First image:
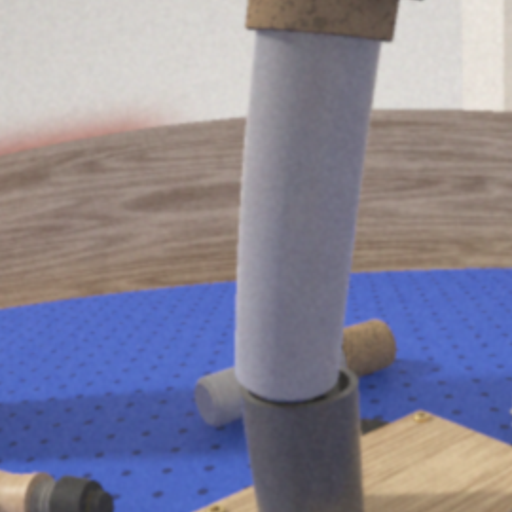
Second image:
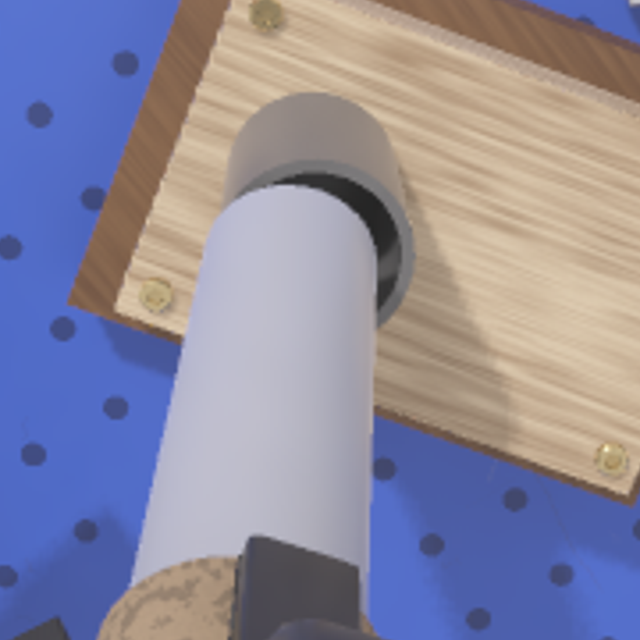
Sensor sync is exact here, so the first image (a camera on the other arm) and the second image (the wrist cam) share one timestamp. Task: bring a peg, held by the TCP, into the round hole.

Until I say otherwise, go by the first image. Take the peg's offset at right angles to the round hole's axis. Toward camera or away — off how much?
2.1 mm toward the camera.
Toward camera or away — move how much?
2.1 mm away from the camera.
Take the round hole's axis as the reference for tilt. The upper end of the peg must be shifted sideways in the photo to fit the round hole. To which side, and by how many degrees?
Left, 8°
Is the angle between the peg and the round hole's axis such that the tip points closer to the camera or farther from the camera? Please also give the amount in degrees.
farther, 10 degrees
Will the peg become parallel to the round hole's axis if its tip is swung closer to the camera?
yes
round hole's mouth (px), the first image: (298, 383)
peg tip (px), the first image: (286, 379)
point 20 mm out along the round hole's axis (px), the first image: (292, 299)
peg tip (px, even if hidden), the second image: (290, 253)
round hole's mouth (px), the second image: (315, 256)
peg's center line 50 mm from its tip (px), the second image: (261, 495)
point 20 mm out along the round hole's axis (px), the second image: (317, 309)
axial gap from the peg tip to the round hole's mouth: 0.22 cm
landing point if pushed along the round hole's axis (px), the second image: (291, 248)
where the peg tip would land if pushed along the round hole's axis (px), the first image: (287, 388)
